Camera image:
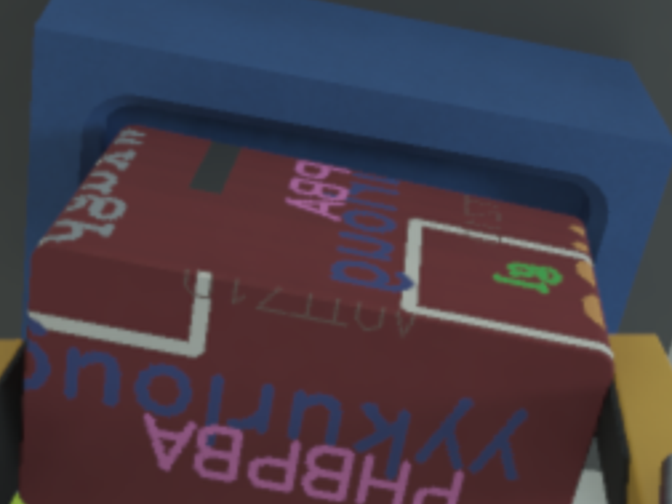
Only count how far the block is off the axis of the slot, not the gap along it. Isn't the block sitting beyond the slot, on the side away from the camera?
No
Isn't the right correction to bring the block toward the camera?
No
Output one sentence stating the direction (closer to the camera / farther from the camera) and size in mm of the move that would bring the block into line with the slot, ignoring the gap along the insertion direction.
Move it 0.6 mm farther from the camera.
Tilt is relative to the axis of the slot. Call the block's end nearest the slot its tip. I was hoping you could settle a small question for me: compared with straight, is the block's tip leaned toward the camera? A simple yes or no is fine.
No
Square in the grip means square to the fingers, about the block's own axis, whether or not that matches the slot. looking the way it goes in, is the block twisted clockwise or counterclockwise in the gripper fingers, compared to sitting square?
clockwise
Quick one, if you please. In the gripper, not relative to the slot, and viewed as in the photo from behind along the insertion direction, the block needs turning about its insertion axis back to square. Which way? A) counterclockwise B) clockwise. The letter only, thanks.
A
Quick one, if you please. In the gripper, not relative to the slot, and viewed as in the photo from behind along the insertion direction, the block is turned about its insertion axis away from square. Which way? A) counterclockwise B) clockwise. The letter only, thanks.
B
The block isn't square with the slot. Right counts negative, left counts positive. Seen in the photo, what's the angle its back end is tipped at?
5.0°
